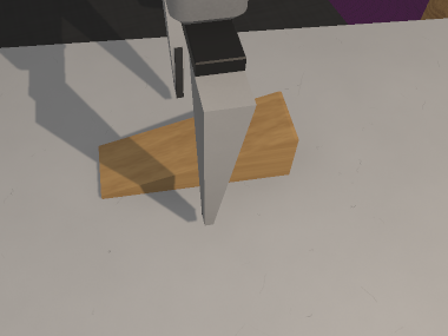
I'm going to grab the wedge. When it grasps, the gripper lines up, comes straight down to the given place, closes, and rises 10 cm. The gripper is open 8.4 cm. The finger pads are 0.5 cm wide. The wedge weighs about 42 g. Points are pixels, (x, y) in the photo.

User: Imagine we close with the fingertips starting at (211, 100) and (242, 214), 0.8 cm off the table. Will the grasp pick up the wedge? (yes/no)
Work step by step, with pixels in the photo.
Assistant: Way in: clear.
The fingers overlap it by 1.5 cm from their tips.
Width at the pads: 3.5 cm
Once gripped, the pads press on it head-on.
Weight: about 42 g
Center of mass: (218, 147), 0.4 cm horizontally from the middle of where it's gripped
The pads can hold that.
Answer: yes
